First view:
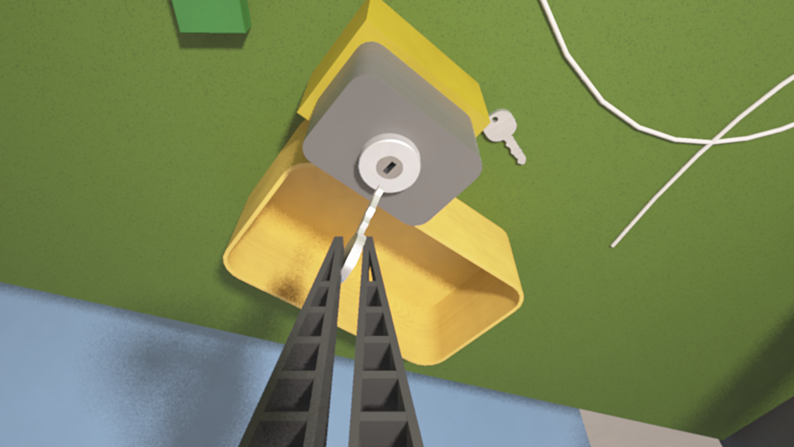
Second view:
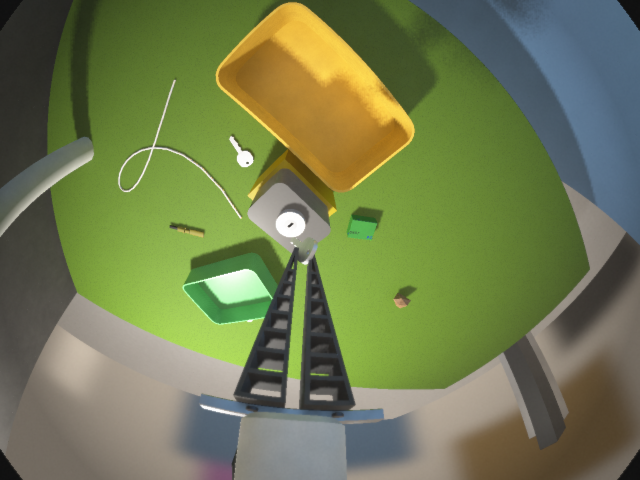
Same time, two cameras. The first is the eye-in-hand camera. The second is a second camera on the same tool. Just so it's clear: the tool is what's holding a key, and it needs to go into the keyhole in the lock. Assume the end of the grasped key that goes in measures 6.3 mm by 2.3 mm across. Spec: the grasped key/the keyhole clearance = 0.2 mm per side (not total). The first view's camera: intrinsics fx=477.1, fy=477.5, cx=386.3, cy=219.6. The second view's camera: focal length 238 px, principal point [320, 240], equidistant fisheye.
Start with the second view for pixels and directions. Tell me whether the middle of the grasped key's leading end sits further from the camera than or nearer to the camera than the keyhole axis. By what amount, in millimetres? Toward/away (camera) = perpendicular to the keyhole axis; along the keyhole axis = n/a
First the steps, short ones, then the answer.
The second view: tip at [292, 239], keyhole at [290, 225]
The first view: tip at [381, 186], keyhole at [389, 167]
Let g be the gap along the axis, d the offset away from the second view's camera, and s the offset to the right in the second view
s ≈ 3.1 mm
In the second view it looks 12.3 mm out along the axis: 0.53 g + 0.85 d - 0.01 s = 12.3
In the first view it looks 7.7 mm out along the axis: 0.54 g - 0.84 d + 0.02 s = 7.7
Solving: g = 18.6 mm, d = 2.9 mm
Answer: Further, 2.9 mm
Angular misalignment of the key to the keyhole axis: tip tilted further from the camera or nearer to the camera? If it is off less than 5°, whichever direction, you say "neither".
Further
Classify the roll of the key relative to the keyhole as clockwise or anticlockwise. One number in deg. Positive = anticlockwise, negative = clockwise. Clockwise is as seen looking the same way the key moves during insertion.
11
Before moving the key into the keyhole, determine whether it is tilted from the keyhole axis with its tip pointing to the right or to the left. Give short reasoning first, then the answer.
Tip at [292, 239]
30 mm back along its center line: [304, 248]
If it were straight, that would be at [289, 261]
The difference has a component of 13.2 px to the right
At about 1.3 px/mm, that's 13.2 / 1.3 = 10.2 mm
Its back end leans asin(10.2 / 30) = 20° that way, so its tip points to the left
Answer: Left
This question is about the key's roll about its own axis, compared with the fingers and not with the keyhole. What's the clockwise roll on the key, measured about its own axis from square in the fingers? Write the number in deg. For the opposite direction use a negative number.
23
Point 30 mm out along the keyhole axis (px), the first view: [388, 208]
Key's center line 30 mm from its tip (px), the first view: [352, 248]
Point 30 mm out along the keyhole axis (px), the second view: [287, 244]
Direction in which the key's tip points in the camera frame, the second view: [-0.42, -0.24, 0.87]
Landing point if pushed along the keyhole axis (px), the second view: [293, 228]
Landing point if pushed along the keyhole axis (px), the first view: [382, 162]
